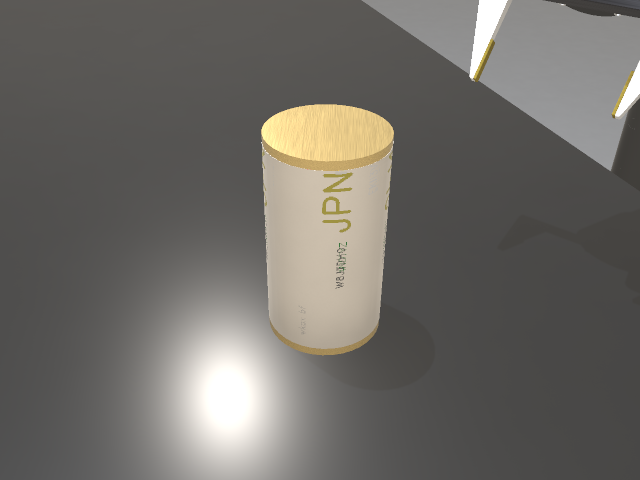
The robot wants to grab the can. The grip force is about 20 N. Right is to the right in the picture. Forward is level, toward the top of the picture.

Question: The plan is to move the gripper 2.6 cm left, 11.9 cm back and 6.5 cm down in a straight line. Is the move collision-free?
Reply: Yes.
